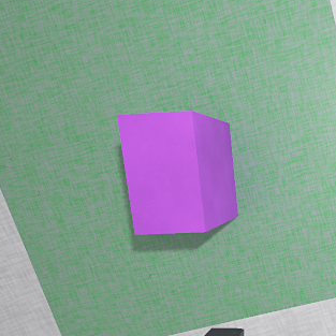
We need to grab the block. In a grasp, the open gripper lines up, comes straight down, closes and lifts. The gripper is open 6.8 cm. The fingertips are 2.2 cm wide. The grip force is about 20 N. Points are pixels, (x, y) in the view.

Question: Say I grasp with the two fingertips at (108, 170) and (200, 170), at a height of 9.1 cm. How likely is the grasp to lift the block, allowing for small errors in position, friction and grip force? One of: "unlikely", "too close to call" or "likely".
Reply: unlikely
